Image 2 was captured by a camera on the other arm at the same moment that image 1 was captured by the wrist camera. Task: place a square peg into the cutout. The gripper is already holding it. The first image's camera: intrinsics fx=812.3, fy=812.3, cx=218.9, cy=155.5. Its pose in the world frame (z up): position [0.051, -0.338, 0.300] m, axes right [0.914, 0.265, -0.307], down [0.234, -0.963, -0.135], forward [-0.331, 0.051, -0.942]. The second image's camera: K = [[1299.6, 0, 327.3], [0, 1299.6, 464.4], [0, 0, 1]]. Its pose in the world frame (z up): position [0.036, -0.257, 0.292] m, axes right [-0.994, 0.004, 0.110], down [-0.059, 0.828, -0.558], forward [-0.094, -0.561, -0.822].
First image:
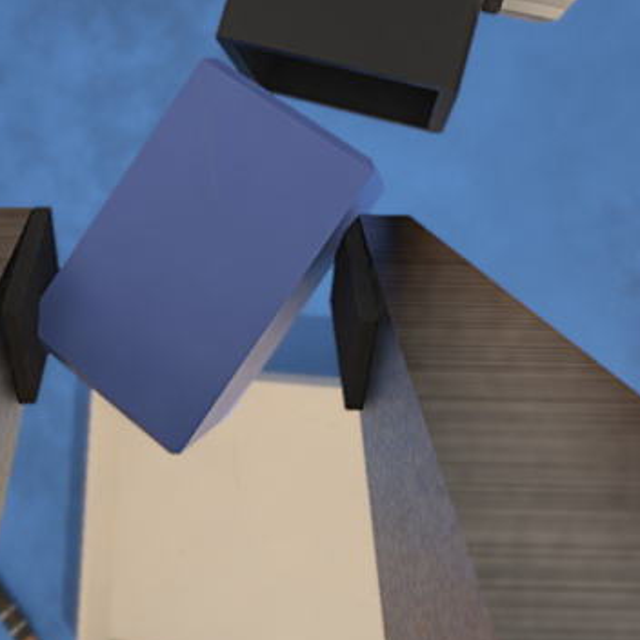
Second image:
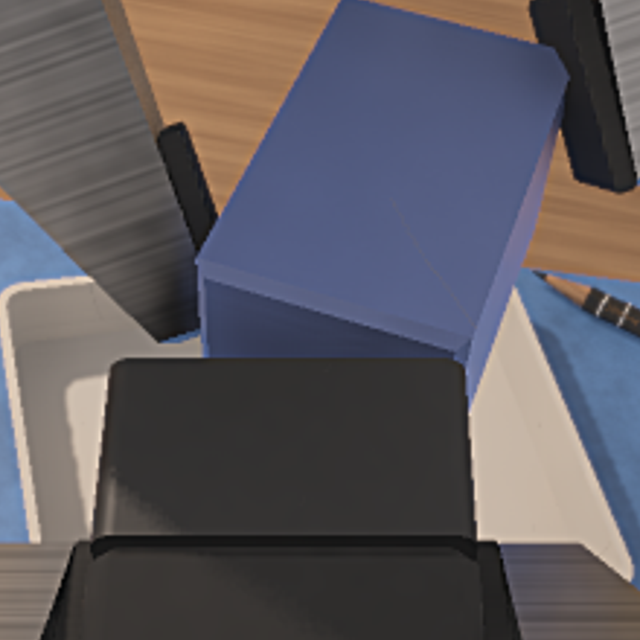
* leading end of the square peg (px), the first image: [305, 122]
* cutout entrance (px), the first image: [338, 89]
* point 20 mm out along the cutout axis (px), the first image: [295, 242]
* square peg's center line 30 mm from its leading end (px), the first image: [171, 318]
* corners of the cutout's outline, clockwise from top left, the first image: [231, 42], [439, 91], [427, 129], [261, 88]
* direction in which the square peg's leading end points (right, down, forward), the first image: [0.56, -0.83, -0.04]
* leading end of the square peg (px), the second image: [322, 394]
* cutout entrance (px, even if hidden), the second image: [291, 455]
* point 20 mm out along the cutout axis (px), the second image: [294, 276]
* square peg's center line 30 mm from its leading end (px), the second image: [421, 171]
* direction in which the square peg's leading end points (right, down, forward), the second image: [-0.33, 0.77, -0.54]
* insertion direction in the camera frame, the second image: [0.00, 0.85, -0.53]
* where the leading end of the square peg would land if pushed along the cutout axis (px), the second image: [321, 445]
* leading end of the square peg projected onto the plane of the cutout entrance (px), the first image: [316, 82]

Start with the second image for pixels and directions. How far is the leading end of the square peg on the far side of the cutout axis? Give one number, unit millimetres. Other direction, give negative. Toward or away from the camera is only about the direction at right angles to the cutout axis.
-1.6

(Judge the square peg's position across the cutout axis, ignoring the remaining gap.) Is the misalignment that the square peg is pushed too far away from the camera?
No

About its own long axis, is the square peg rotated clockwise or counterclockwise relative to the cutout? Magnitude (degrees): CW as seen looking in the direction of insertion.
counterclockwise, 2°

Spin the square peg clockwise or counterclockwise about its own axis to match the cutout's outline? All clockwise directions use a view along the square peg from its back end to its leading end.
clockwise

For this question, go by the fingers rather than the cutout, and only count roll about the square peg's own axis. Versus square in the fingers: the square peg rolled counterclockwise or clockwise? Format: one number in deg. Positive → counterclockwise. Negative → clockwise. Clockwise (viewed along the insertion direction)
17

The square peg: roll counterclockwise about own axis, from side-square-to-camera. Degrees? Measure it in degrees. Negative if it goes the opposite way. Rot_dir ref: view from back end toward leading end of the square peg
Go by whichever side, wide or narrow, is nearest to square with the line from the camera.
-12

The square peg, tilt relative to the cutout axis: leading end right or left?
left

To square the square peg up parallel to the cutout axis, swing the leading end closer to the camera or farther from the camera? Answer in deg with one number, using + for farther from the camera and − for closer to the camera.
3

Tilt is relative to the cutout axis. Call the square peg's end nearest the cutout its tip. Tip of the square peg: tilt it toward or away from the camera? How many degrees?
Away, 3°

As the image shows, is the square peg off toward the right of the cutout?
Yes

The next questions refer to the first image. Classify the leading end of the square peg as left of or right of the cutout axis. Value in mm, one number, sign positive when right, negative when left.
-2.8

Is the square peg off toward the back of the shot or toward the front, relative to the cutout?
Toward the front

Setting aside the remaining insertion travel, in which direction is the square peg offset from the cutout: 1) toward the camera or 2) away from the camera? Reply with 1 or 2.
1
